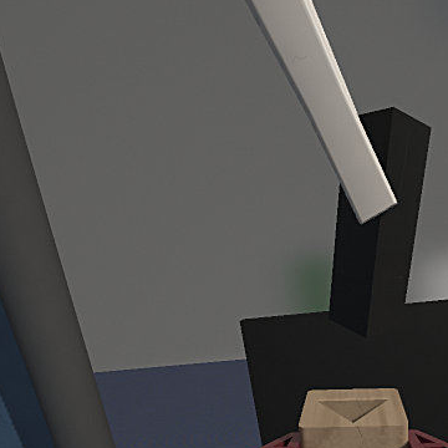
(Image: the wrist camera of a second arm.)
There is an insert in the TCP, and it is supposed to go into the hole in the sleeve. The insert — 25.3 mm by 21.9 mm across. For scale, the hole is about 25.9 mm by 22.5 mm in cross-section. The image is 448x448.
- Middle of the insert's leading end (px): (365,327)
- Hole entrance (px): (352,405)
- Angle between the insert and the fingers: 34°
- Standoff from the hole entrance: 26 mm
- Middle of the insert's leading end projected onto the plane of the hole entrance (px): (366,402)

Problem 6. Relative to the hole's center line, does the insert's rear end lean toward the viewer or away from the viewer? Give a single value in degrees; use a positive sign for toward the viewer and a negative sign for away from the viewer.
3

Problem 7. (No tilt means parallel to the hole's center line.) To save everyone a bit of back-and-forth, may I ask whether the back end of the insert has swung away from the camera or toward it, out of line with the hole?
Toward

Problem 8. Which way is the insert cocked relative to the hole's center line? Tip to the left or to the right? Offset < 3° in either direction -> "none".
Left

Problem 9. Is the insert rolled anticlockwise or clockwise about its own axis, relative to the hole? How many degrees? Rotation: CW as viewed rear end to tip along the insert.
Clockwise, 1°
